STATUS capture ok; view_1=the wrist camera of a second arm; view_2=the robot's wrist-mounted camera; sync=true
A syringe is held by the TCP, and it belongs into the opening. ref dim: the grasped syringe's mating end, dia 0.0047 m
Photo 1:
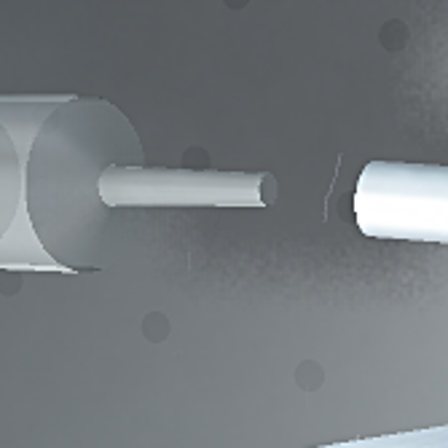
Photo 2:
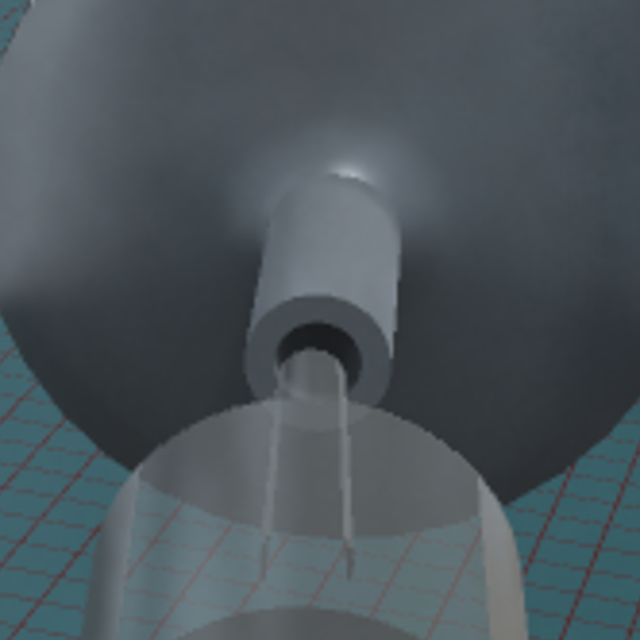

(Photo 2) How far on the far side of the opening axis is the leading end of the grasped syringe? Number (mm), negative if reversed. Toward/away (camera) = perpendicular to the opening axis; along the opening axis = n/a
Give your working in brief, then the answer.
Photo 2: leading end at (311, 379), opening at (317, 363)
Photo 1: leading end at (268, 190), opening at (373, 198)
Let g be the gap along the axis, d the offset away from photo 2's camera, and s the offset to the right in photo 2
s ≈ -0.2 mm
In photo 2 it looks 0.9 mm out along the axis: 0.38 g + 0.92 d = 0.9
In photo 1 it looks 11.6 mm out along the axis: 0.9 g - 0.44 d - 0.03 s = 11.6
Solving: g = 11.1 mm, d = -3.6 mm
Answer: -3.6
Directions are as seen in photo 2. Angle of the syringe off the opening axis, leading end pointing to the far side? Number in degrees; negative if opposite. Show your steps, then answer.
Leading end at (311, 379)
20 mm back along its center line: (306, 553)
If it were straight, that would be at (290, 535)
The difference has a component of 16.8 px to the far side
At about 18.39 px/mm, that's 16.8 / 18.39 = 0.9 mm
Its tail end leans asin(0.9 / 20) = 3° that way, so its leading end points to the near side
Answer: -3
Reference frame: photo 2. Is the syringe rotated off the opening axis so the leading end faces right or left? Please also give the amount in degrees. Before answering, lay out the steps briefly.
Leading end at (311, 379)
20 mm back along its center line: (306, 553)
If it were straight, that would be at (290, 535)
The difference has a component of 18.7 px right
At about 20.31 px/mm, that's 18.7 / 20.31 = 0.9 mm
Its tail end leans asin(0.9 / 20) = 3° that way, so its leading end points left
Answer: 3° left
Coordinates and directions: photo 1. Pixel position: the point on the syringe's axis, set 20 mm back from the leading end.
(118, 185)
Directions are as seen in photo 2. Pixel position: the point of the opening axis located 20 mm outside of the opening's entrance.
(299, 506)
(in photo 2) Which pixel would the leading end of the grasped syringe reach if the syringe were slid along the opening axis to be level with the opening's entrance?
(321, 306)
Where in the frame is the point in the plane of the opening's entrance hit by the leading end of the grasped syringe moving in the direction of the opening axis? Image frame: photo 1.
(359, 197)
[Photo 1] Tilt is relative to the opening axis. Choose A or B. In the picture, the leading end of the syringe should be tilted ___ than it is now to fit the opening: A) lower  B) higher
A
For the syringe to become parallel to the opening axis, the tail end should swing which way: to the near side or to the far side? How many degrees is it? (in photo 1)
3° to the near side
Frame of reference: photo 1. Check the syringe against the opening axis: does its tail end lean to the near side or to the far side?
far side
